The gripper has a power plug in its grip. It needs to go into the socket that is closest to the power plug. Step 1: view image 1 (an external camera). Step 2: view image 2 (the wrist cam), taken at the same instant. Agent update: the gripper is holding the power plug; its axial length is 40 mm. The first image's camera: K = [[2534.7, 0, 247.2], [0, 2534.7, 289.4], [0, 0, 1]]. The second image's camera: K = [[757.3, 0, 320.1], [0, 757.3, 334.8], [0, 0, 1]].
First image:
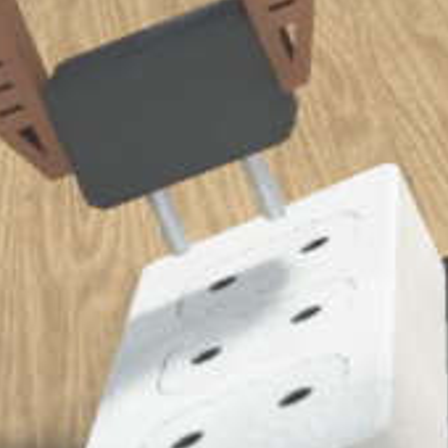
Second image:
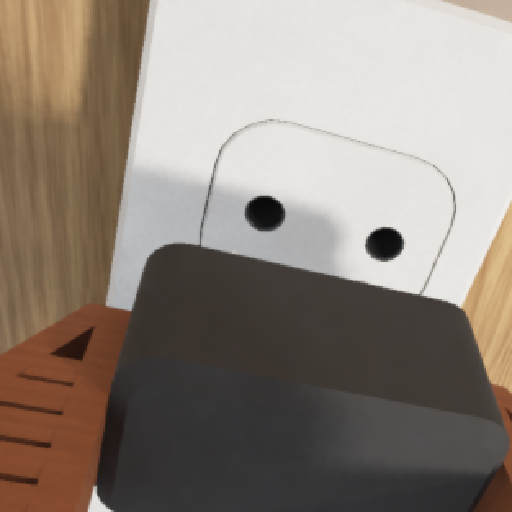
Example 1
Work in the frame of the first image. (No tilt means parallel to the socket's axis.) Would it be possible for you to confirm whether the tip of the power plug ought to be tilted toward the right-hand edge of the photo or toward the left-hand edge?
It ought to be tilted toward the right-hand edge.
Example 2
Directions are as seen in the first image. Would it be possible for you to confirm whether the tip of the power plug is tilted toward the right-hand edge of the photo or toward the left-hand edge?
It is tilted toward the left-hand edge.
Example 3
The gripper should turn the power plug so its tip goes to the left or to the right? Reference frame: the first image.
So the tip goes to the right.
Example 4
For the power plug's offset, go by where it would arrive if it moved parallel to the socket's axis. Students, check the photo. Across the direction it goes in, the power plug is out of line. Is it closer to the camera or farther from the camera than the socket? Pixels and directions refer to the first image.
Closer
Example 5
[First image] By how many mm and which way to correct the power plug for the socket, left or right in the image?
4 mm right
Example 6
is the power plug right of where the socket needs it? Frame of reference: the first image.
no
